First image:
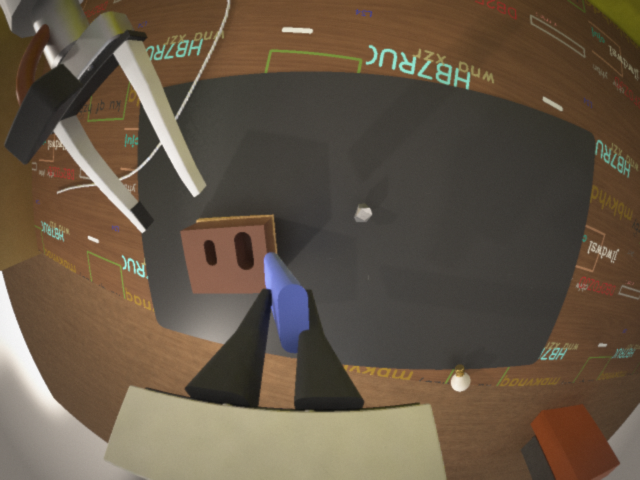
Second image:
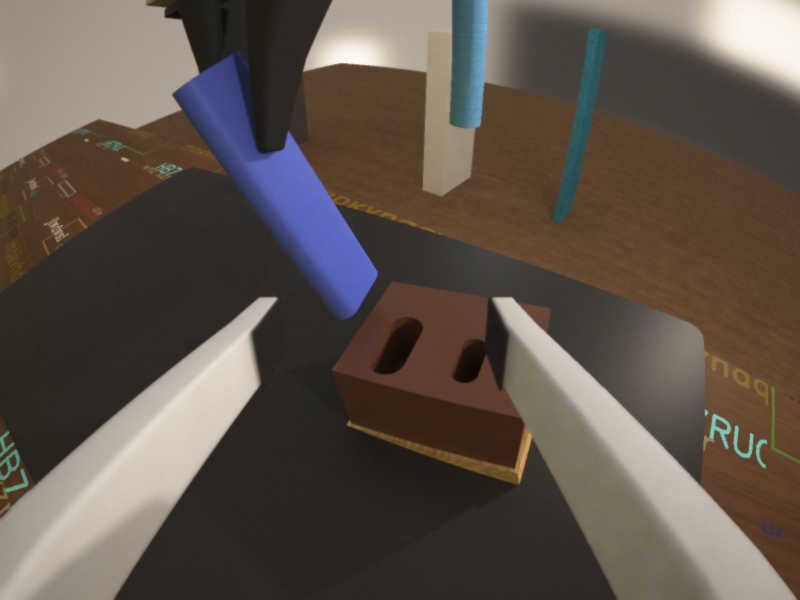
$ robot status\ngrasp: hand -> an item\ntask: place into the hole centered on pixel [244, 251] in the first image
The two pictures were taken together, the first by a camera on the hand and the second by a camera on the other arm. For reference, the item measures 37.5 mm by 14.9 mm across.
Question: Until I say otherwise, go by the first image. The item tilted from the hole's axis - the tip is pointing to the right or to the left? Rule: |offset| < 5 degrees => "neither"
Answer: Left
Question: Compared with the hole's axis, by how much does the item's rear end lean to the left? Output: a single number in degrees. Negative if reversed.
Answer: -14
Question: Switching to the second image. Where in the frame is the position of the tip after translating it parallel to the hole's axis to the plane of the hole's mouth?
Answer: (360, 311)
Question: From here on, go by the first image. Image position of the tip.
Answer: (272, 271)
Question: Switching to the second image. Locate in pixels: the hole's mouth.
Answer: (396, 344)
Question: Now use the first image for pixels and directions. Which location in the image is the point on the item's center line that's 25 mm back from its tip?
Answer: (274, 276)
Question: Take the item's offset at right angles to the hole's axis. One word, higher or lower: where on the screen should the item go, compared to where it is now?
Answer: higher
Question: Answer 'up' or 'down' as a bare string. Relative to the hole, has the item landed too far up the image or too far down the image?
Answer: down
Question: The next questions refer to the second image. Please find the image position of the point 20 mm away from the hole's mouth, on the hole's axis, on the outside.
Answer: (391, 314)
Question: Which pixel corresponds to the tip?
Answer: (356, 293)
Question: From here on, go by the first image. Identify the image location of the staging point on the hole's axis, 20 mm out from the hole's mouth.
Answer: (238, 257)
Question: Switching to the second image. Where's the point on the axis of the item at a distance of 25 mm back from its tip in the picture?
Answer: (333, 260)
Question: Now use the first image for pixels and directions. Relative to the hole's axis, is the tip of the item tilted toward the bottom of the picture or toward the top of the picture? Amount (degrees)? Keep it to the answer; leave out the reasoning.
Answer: 11 degrees down
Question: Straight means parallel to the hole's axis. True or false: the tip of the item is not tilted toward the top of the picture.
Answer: True
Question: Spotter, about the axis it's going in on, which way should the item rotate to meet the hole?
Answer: Counterclockwise
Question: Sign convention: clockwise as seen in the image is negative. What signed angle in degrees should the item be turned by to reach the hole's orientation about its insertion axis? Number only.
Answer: 3
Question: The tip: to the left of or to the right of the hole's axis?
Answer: Right
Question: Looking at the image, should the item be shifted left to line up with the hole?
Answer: Yes
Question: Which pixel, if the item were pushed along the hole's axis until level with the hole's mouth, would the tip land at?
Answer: (274, 266)
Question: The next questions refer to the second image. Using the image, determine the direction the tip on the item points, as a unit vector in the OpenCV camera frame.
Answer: [0.41, 0.67, 0.62]
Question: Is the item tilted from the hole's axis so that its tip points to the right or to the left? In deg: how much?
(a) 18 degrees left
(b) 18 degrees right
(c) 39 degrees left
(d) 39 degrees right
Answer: b
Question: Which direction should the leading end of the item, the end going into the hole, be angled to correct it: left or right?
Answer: left
